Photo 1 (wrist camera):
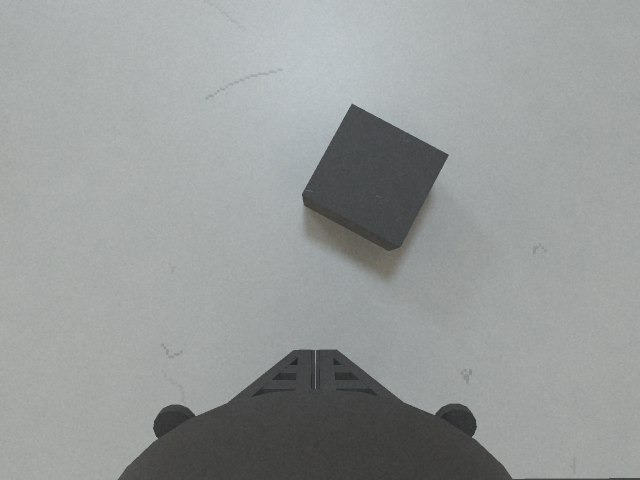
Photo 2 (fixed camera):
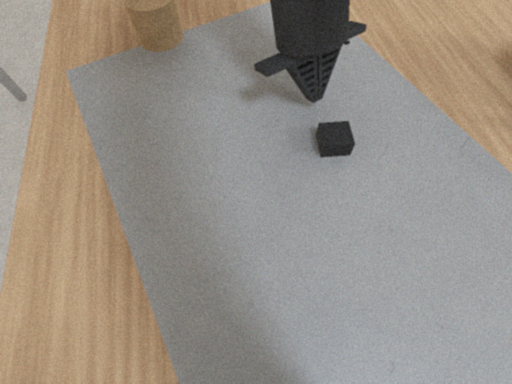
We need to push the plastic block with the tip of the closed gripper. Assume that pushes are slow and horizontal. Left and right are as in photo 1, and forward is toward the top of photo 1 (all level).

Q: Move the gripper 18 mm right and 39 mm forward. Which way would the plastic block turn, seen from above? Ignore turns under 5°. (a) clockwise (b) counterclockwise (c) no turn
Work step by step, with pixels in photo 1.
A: The push goes from (315, 369) to (387, 211).
In photo 1, it goes mostly up.
The center of mass is at (371, 181).
The push's line passes right of the center of mass.
Pushing up, right of the center of mass, turns it counterclockwise.
Answer: b
